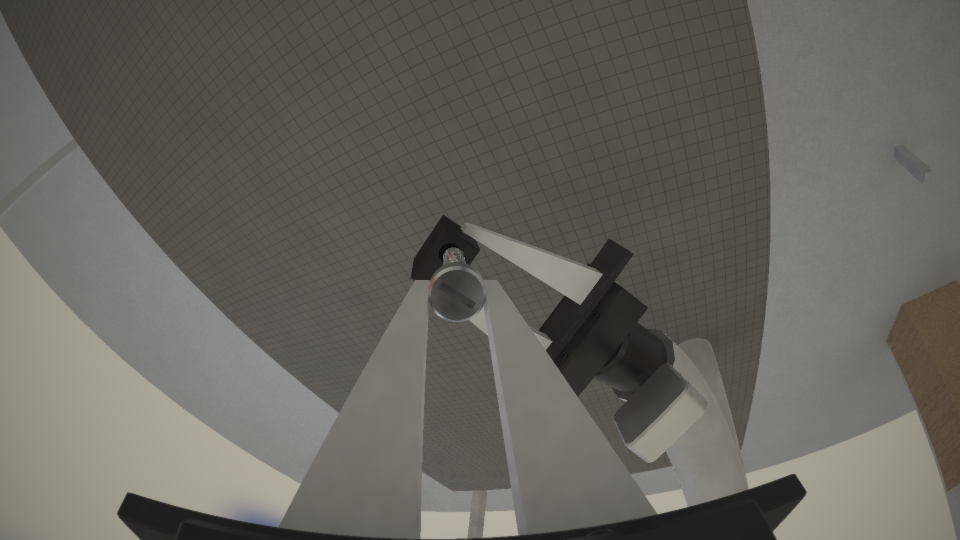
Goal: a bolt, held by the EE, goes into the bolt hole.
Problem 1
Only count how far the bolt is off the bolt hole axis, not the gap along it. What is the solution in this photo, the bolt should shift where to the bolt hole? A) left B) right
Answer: A
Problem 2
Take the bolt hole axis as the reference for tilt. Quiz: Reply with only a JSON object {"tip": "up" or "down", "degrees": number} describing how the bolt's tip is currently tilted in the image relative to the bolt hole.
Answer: {"tip": "down", "degrees": 2.5}
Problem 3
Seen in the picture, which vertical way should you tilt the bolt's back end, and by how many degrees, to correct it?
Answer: Down, 2.5°
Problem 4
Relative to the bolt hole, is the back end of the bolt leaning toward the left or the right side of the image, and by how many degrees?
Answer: Toward the left side, 1.9 degrees
